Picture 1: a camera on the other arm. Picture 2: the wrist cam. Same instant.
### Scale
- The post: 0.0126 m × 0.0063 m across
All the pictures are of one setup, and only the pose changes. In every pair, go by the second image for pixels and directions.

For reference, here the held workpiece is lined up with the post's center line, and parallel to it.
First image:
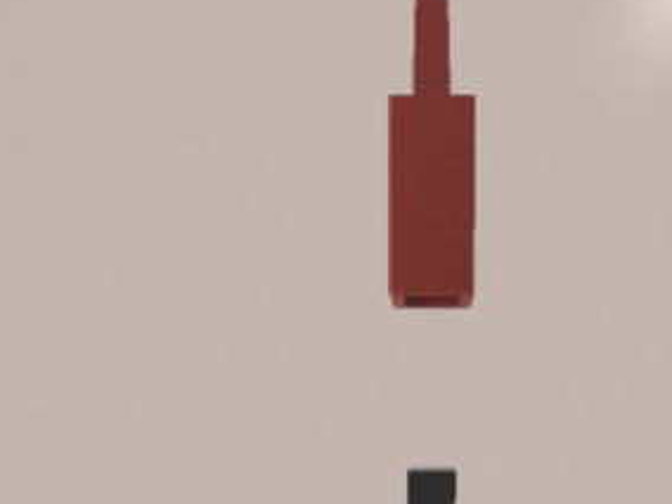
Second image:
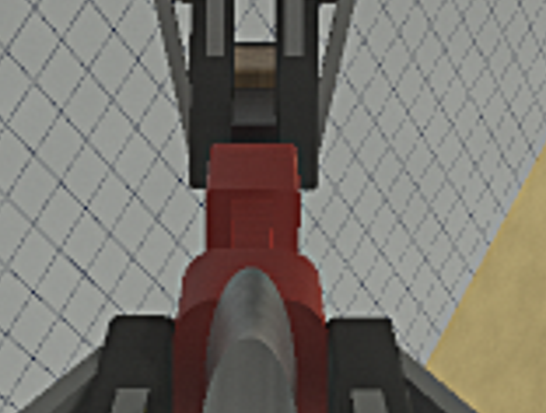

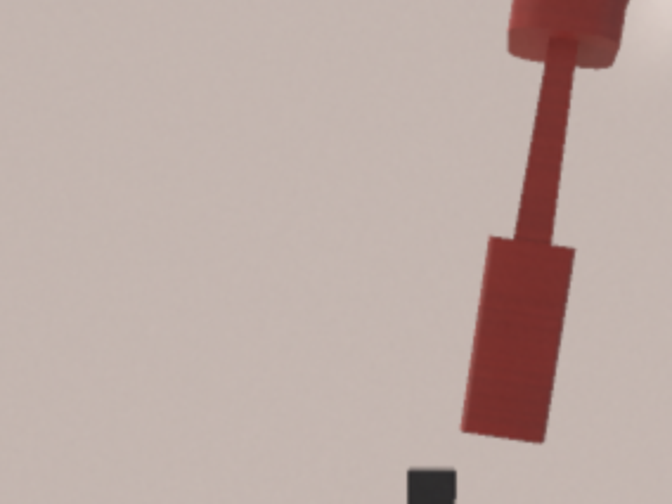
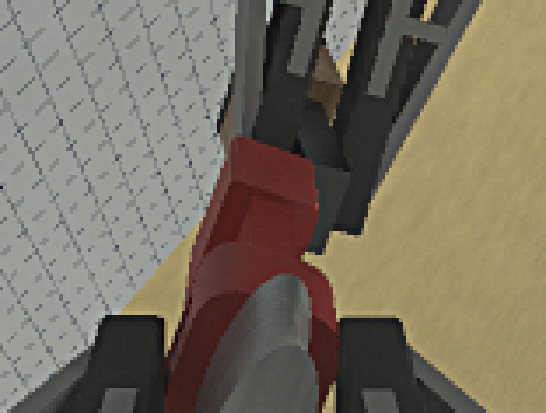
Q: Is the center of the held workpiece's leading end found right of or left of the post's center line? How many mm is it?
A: 7.9 mm left
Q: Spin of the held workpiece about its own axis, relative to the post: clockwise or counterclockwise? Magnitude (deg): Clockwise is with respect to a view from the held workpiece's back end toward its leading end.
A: 3.1° clockwise
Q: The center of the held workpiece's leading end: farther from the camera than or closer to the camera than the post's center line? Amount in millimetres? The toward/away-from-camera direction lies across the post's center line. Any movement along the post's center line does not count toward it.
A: 5.2 mm closer
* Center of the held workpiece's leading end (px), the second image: [251, 207]
